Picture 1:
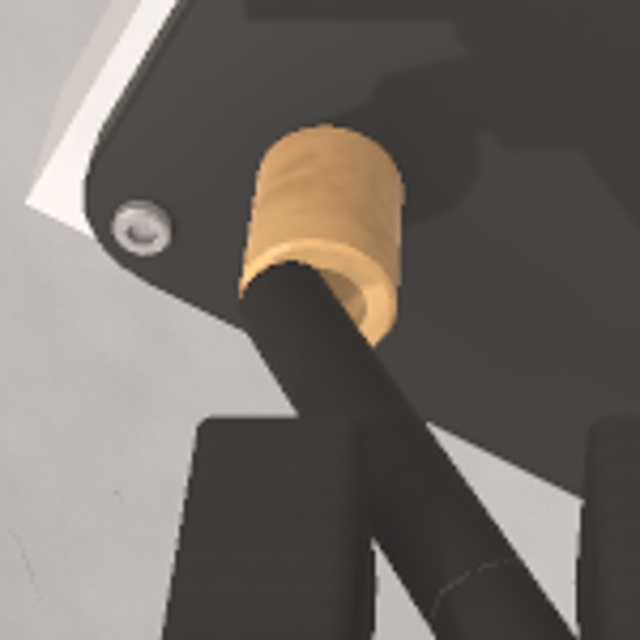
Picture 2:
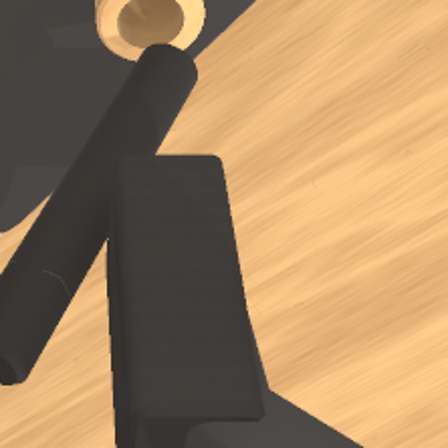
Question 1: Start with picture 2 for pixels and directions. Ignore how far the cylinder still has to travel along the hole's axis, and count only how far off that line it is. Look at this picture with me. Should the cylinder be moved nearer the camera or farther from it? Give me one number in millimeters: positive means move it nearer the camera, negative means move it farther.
+4 mm

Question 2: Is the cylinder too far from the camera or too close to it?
Too far from the camera, by 4 mm.

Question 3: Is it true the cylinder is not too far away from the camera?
No

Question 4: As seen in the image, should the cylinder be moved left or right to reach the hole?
Left

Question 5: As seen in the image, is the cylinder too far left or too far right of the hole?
Too far right

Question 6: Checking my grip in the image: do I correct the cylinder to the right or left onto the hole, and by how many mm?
Left, 1 mm

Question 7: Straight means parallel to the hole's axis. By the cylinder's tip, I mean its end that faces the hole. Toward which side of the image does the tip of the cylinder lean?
Right

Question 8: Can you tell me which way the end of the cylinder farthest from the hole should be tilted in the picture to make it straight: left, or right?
Right
